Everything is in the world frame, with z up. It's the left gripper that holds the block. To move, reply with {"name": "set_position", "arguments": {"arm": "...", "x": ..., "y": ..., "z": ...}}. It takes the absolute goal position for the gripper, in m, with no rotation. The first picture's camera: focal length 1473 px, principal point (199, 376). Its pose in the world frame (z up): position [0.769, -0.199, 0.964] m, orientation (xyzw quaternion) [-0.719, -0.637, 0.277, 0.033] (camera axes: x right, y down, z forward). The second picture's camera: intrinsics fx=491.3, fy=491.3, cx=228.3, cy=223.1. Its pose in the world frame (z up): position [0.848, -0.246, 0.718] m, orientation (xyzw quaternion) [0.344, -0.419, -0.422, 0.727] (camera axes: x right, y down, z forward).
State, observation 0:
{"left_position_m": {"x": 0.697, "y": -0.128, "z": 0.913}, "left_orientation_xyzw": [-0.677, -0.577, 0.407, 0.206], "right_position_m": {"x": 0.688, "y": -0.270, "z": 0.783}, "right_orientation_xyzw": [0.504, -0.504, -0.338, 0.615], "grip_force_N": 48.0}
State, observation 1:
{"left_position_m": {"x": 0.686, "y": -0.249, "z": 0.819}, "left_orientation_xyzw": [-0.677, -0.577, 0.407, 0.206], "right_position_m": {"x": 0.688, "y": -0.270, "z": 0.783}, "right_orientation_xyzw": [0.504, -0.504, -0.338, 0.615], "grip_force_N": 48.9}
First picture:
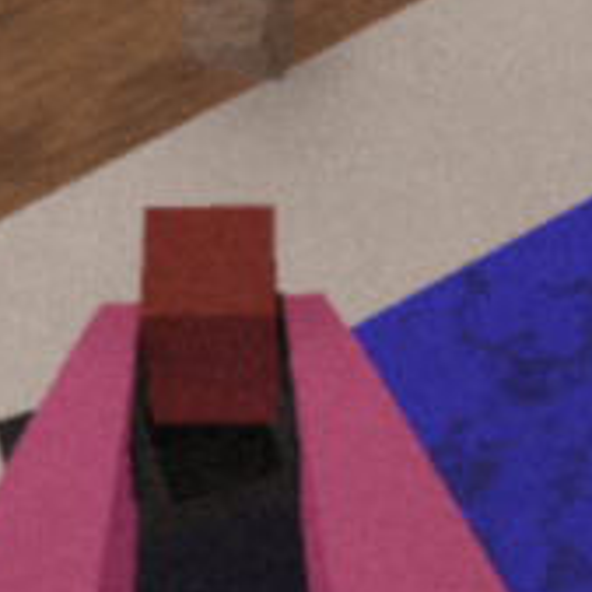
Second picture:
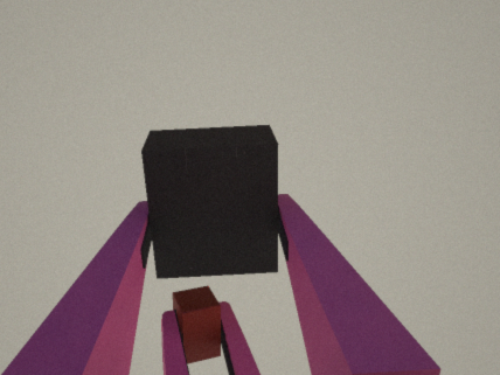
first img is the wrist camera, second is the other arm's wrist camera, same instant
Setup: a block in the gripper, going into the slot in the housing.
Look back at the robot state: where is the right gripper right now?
{"x": 0.688, "y": -0.270, "z": 0.783}

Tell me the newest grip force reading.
48.9 N

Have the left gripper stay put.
{"name": "set_position", "arguments": {"arm": "left", "x": 0.686, "y": -0.249, "z": 0.819}}

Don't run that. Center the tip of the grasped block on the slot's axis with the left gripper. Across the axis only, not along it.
{"name": "set_position", "arguments": {"arm": "left", "x": 0.687, "y": -0.251, "z": 0.820}}
